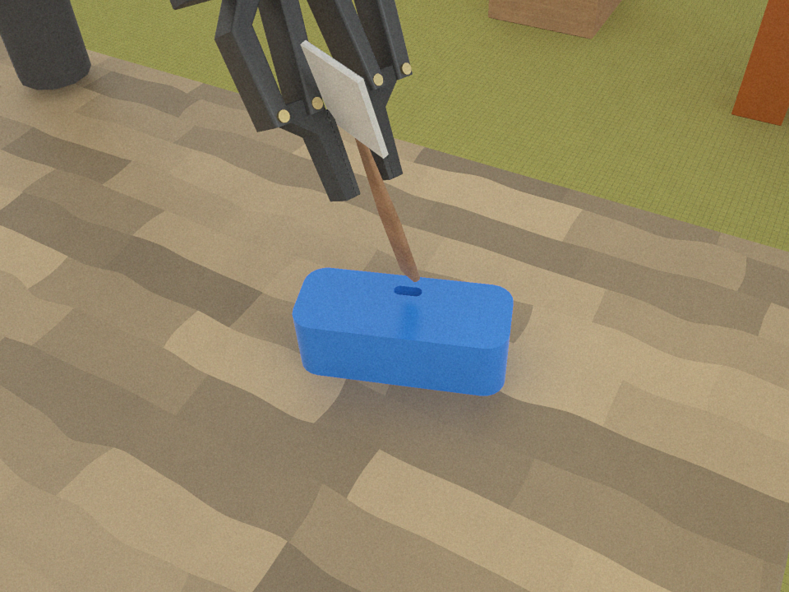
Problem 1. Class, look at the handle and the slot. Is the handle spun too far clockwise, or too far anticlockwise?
clockwise
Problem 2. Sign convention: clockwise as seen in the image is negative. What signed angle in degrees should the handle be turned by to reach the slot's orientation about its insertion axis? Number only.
38
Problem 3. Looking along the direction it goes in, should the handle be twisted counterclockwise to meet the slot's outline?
Yes.
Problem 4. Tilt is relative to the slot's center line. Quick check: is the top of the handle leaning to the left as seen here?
Yes.
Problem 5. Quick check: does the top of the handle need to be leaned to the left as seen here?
No.
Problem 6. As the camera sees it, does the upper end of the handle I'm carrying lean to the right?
No
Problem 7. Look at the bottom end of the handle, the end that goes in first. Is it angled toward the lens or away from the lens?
away
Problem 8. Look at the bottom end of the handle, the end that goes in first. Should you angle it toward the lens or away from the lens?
toward
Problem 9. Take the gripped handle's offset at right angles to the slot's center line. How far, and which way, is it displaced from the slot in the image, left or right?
2.1 mm right
